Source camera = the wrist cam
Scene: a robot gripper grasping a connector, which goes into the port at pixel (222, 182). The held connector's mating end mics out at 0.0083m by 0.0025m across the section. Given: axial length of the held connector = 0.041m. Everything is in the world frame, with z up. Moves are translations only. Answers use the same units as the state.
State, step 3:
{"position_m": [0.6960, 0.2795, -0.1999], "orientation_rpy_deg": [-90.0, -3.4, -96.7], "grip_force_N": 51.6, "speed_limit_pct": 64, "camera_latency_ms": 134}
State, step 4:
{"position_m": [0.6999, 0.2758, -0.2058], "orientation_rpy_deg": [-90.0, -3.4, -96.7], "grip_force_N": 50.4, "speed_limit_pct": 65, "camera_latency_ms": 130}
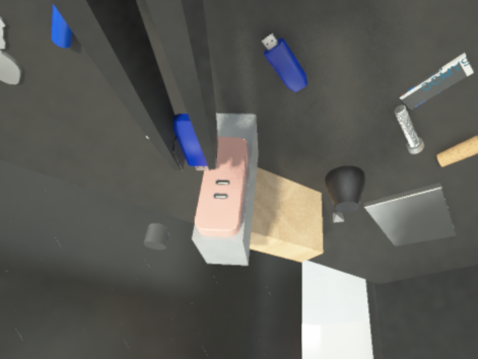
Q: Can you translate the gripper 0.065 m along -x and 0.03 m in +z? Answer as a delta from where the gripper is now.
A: [-0.0650, 0.0000, 0.0300]
